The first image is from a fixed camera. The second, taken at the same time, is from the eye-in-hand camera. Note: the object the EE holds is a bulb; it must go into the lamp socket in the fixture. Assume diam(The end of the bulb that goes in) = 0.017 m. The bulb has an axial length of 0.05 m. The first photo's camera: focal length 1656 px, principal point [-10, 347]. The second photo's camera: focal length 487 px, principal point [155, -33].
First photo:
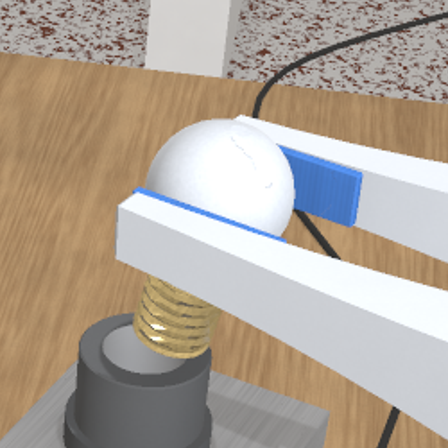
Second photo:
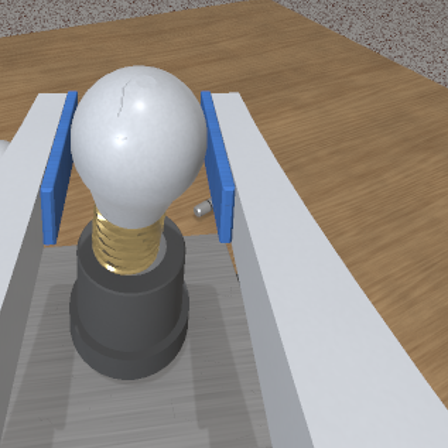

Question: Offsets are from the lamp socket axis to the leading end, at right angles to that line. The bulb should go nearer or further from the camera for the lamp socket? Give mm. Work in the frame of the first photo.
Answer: Further, 4.4 mm.

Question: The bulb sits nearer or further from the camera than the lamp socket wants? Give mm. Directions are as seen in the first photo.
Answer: Nearer, 4.4 mm.

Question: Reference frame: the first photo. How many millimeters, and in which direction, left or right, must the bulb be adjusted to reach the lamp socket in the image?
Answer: 4.9 mm, left

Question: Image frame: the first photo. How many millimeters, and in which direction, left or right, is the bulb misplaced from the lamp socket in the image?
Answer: 4.9 mm, right

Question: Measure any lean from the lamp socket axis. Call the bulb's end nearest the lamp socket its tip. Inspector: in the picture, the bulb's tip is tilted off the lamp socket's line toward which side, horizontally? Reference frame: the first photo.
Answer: Left
